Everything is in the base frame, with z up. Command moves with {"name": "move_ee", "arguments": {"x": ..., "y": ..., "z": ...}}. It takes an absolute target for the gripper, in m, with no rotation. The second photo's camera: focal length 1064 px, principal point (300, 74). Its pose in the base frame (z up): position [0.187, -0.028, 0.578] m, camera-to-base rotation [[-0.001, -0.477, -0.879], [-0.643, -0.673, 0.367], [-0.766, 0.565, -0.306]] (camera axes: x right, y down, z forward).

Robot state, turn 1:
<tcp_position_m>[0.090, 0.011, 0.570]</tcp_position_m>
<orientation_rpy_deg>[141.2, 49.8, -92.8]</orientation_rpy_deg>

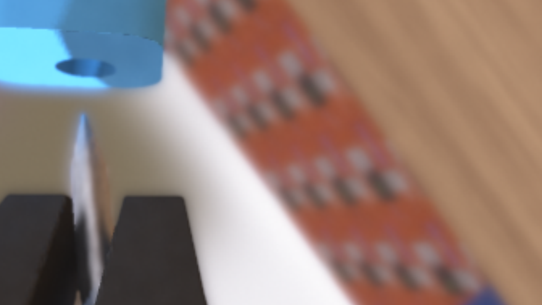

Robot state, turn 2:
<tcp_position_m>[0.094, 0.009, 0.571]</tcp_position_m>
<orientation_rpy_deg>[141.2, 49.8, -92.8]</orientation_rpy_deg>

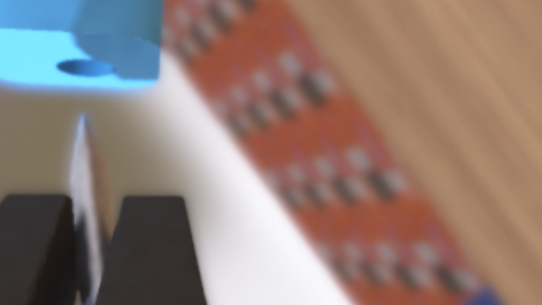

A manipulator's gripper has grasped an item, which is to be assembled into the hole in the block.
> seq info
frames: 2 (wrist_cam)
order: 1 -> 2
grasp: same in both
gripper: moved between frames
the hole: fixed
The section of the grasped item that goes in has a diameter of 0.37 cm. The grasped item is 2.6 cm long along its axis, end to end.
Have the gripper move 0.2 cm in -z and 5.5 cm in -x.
{"name": "move_ee", "arguments": {"x": 0.039, "y": 0.009, "z": 0.569}}
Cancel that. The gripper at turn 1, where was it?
[0.090, 0.011, 0.570]
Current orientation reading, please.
[141.2, 49.8, -92.8]
